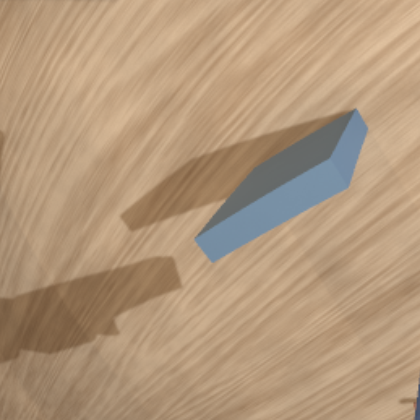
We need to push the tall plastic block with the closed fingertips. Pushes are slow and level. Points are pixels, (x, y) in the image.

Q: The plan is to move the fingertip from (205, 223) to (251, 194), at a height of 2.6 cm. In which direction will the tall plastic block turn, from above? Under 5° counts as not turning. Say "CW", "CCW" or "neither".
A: neither

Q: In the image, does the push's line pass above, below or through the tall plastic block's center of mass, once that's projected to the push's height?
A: Through it

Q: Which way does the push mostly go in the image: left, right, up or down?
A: right
